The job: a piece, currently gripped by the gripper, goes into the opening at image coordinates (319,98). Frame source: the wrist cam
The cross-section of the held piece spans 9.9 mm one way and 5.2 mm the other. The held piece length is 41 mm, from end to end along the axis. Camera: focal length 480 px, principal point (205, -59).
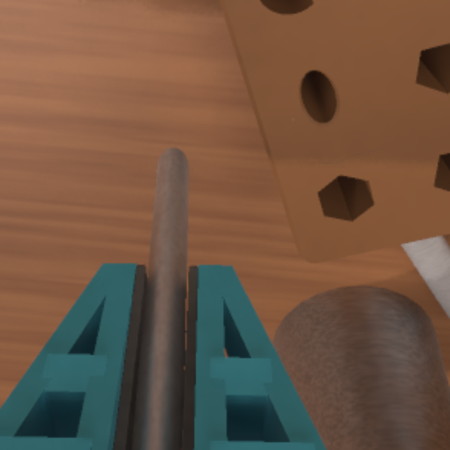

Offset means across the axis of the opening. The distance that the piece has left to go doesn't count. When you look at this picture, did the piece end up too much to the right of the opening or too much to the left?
left

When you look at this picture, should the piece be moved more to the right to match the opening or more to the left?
right

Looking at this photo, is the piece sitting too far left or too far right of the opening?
It's sitting too far left.

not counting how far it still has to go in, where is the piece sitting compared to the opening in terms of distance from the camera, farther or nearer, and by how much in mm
farther, 9.3 mm

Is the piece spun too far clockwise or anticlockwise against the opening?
clockwise

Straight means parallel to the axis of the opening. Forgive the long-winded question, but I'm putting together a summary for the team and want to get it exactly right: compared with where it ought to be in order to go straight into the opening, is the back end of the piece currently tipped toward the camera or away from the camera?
Away

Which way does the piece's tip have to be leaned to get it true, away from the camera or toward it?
Away
